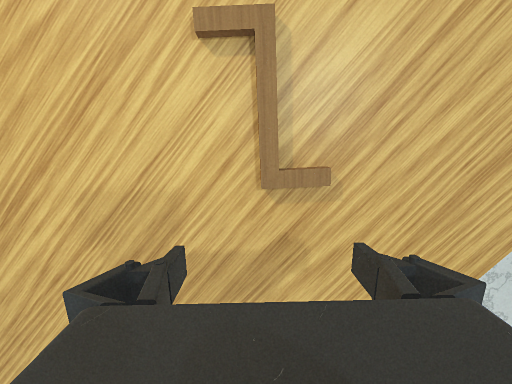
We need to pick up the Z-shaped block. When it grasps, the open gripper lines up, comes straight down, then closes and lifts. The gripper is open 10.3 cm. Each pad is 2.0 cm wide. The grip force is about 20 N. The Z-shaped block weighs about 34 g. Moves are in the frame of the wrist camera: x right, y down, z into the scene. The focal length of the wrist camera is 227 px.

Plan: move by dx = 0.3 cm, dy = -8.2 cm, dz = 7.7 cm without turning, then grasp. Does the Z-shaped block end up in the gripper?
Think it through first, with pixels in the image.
Open fingertips: (214, 150) and (321, 149)
Their height above the table: 0.5 cm
Way in: clear.
The fingers overlap it by 0.8 cm from their tips.
Width at the pads: 1.7 cm
Once gripped, the pads press on it head-on.
Weight: about 34 g
Center of mass: (267, 105), 4.0 cm horizontally from the middle of where it's gripped
The pads can hold that.
Answer: Yes

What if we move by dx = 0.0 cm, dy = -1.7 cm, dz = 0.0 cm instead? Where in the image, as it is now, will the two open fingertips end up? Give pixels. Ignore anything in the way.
(185, 232) and (352, 229)

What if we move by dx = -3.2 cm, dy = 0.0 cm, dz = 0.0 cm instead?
(134, 260) and (301, 257)

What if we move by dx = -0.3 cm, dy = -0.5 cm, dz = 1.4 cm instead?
(187, 247) and (338, 244)

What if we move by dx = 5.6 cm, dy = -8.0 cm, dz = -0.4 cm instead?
(278, 129) and (448, 127)

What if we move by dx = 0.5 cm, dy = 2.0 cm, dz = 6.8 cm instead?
(214, 259) and (326, 257)

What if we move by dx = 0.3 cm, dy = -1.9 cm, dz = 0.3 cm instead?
(191, 228) and (354, 225)

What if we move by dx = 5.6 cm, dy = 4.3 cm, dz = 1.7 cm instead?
(274, 316) and (421, 312)
